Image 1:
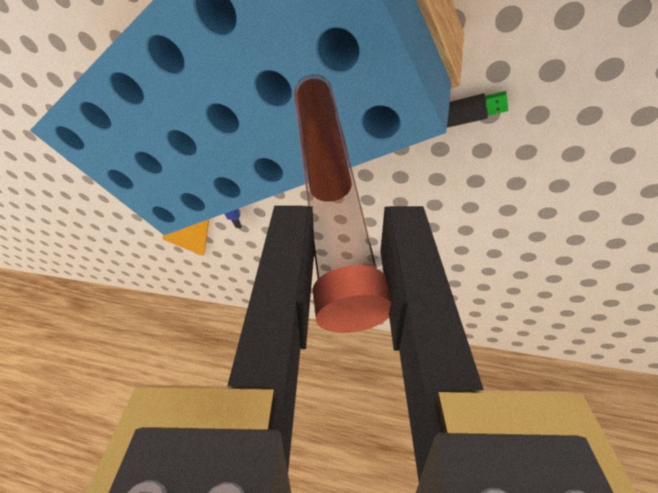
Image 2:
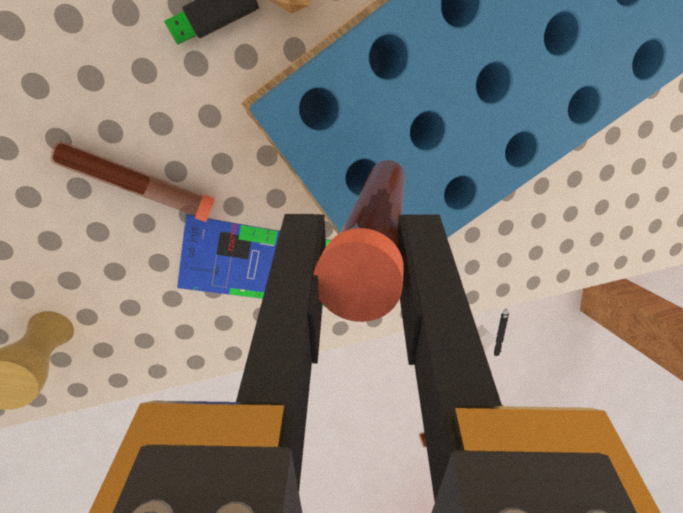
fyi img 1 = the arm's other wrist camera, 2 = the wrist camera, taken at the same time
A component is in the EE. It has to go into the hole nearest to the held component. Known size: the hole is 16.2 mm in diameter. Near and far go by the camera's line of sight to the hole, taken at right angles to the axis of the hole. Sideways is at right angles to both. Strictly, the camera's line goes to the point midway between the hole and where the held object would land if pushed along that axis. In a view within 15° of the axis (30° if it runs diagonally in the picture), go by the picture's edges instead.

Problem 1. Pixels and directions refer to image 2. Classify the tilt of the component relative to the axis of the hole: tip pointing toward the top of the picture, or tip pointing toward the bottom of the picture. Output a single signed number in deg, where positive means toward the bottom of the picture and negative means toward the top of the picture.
-1

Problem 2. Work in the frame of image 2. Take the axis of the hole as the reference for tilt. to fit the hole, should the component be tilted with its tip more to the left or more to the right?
left

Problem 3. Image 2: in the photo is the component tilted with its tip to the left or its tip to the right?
right

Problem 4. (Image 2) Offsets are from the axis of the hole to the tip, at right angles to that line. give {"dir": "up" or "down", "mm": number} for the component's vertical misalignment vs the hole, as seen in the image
{"dir": "up", "mm": 4.5}

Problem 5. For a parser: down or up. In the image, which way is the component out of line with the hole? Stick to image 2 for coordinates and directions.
up

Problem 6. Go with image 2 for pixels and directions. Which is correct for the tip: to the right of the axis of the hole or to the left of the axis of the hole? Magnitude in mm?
right, 3.8 mm
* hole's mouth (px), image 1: [337, 51]
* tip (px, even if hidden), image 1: [313, 91]
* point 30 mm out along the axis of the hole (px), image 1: [316, 94]
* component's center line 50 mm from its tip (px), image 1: [331, 189]
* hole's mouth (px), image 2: [363, 177]
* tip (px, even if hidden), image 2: [387, 177]
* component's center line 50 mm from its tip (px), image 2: [375, 218]
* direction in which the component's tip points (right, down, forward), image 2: [0.17, -0.40, 0.90]
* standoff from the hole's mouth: 21.6 mm
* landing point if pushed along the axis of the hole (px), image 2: [372, 167]
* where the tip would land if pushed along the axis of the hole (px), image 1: [328, 62]
